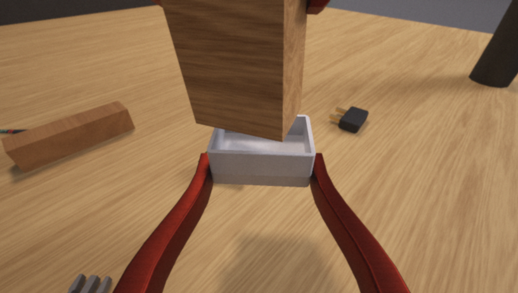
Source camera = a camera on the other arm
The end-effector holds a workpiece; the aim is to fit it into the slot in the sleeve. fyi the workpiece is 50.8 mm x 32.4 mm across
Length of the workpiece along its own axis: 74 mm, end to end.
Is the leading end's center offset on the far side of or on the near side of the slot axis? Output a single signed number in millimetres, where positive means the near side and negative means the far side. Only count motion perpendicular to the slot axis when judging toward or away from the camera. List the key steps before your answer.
Leading end at (249, 116), slot at (262, 131)
Gap along the axis ≈ 10.4 mm
Pushed straight in, it lands at (250, 131)
Its miss has a component of 0.6 px to the far side
Scale that way ≈ 0.98 px/mm
Offset = 0.6 / 0.98 = 0.6 mm
Final answer: -0.6

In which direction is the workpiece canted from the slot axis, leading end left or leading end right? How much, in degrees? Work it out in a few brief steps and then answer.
Leading end at (249, 116)
50 mm back along its center line: (239, 17)
If it were straight, that would be at (245, 16)
The difference has a component of 6.2 px left
At about 2.34 px/mm, that's 6.2 / 2.34 = 2.6 mm
Its rear end leans asin(2.6 / 50) = 3° that way, so its leading end points right
Final answer: 3° right

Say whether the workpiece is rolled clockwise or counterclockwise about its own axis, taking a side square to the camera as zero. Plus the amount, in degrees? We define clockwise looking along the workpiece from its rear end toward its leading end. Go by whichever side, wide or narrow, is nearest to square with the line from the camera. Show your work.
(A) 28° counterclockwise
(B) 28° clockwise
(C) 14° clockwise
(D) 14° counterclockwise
Across its leading end, its midline runs from (211, 108) to (292, 124)
Square to the camera, that would run from (204, 120) to (293, 112)
So it's rolled about 28° clockwise
Final answer: B

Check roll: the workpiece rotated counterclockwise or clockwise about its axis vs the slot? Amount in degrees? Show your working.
Across its leading end, its midline runs from (211, 108) to (292, 124)
Matched to the slot, that would run from (205, 116) to (294, 115)
So it's rolled about 20° clockwise
Final answer: 20° clockwise

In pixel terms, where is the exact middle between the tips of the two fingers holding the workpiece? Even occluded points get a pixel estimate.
(237, 7)

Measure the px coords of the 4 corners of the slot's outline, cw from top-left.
(222, 113), (305, 116), (311, 153), (210, 149)

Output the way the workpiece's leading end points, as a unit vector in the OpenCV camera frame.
[0.05, 0.74, 0.67]

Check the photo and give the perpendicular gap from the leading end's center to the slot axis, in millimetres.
7.4
